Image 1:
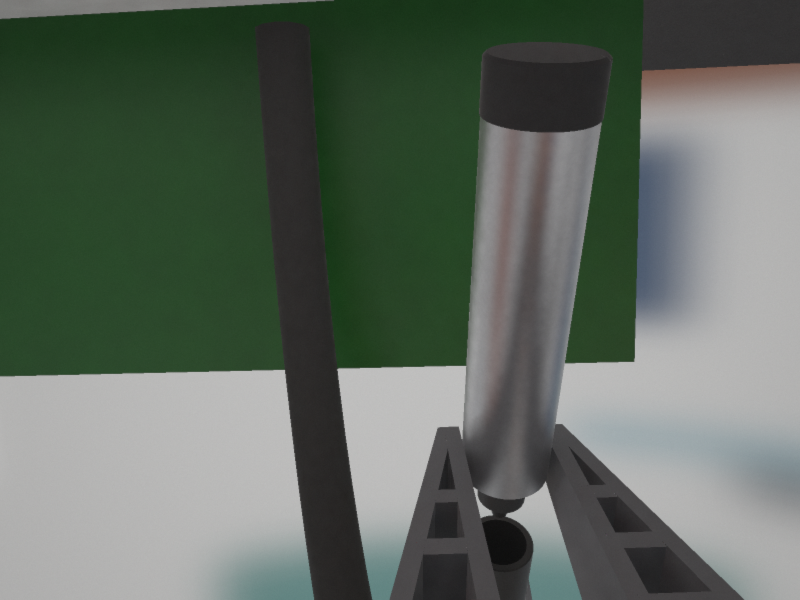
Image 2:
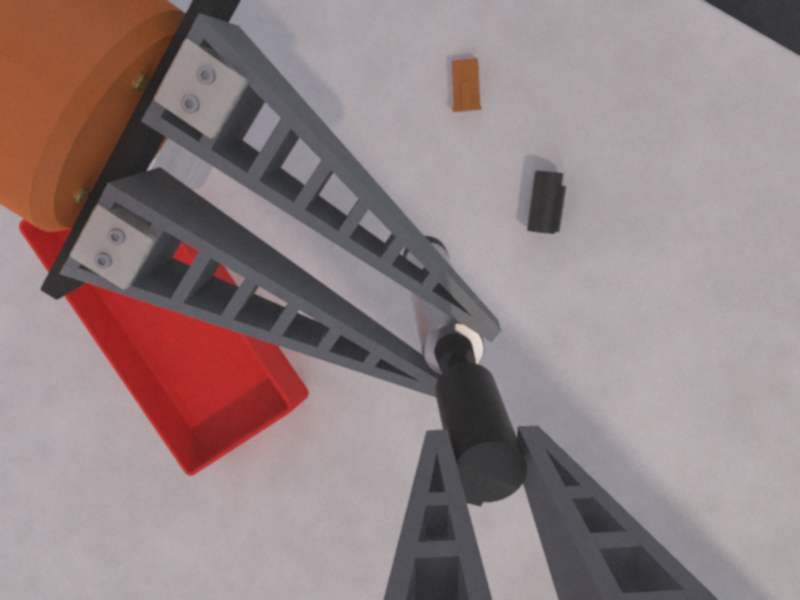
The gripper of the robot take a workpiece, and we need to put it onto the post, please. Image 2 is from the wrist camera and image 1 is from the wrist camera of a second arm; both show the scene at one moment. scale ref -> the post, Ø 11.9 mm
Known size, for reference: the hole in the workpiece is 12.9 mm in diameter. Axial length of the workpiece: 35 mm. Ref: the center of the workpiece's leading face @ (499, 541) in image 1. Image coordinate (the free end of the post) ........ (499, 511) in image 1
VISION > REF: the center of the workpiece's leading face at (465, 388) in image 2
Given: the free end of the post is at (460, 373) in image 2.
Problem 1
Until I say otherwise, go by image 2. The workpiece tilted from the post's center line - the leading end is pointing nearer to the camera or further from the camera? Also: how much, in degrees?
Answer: 1 deg nearer
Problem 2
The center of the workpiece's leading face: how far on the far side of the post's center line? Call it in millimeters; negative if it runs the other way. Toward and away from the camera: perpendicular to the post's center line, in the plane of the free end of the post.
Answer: -0.9
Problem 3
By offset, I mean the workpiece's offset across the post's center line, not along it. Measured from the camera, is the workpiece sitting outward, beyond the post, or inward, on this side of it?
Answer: Inward
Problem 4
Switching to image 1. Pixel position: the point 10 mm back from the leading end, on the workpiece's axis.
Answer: (496, 568)
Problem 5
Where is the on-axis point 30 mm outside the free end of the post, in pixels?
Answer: (490, 592)
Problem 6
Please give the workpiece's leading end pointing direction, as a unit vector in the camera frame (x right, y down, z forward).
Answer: [0.00, -0.86, -0.51]
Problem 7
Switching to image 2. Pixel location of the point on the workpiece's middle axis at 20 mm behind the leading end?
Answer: (478, 432)
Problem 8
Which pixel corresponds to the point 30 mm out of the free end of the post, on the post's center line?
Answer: (480, 436)
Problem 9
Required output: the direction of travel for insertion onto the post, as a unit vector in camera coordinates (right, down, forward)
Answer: [-0.06, -0.39, 0.92]
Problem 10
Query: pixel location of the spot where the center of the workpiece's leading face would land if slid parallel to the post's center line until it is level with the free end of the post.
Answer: (459, 371)
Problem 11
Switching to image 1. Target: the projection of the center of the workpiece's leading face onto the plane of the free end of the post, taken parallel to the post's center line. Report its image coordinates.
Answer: (502, 514)
